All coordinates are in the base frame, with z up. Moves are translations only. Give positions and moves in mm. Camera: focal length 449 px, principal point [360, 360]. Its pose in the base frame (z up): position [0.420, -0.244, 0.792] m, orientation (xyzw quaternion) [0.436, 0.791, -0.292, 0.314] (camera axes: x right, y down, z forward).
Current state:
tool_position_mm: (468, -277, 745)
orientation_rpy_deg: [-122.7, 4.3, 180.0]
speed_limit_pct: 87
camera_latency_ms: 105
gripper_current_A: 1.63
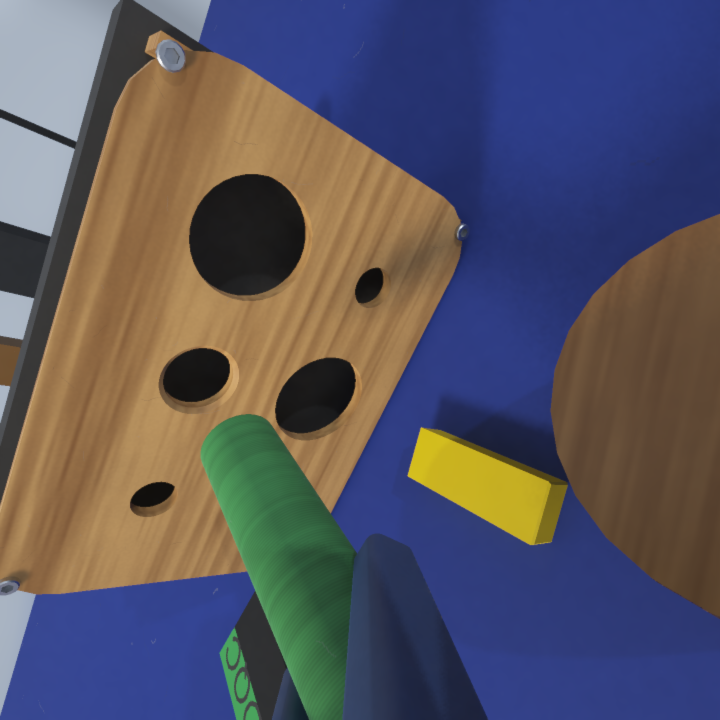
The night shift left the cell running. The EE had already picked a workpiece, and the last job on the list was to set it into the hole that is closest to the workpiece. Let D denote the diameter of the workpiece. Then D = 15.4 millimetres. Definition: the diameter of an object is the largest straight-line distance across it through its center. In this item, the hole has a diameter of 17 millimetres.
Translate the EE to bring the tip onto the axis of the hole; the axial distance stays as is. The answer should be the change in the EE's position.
(0, 0, 1)
